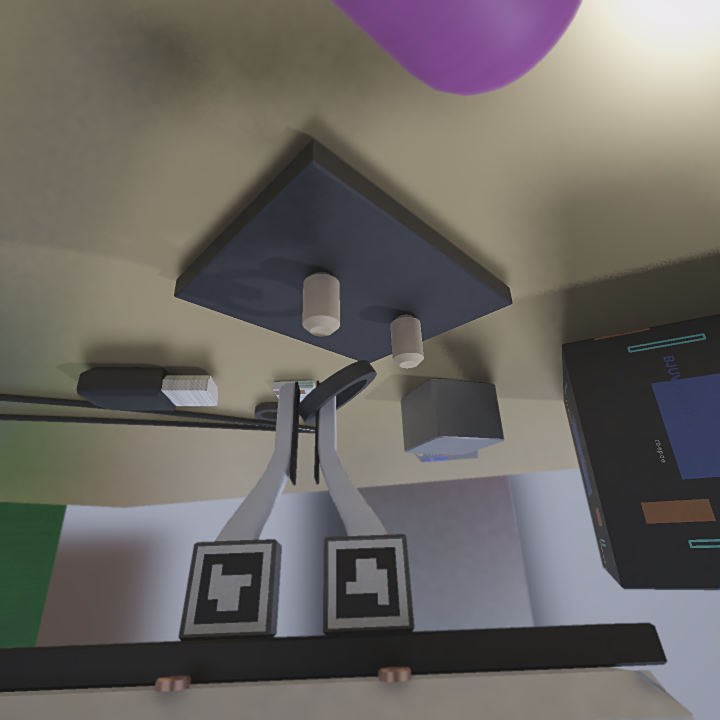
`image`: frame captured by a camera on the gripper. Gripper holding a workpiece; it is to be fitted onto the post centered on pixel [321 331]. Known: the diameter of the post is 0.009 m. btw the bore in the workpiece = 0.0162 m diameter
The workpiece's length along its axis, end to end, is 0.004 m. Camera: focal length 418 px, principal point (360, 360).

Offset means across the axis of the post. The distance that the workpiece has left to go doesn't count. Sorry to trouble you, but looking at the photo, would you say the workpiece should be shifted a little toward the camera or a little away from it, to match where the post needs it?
toward
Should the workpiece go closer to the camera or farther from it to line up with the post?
Closer
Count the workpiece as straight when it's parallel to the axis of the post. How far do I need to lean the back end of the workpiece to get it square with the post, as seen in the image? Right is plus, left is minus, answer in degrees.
-34°
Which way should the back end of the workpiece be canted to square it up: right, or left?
It should be canted left.
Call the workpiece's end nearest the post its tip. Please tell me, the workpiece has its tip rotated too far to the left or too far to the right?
Too far to the left.
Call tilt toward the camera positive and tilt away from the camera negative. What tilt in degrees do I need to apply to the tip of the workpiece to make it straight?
-5°
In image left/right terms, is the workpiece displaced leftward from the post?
No
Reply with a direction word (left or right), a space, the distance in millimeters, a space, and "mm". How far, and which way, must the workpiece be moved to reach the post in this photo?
left 2.8 mm
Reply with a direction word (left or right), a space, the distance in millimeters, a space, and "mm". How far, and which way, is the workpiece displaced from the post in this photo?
right 2.8 mm
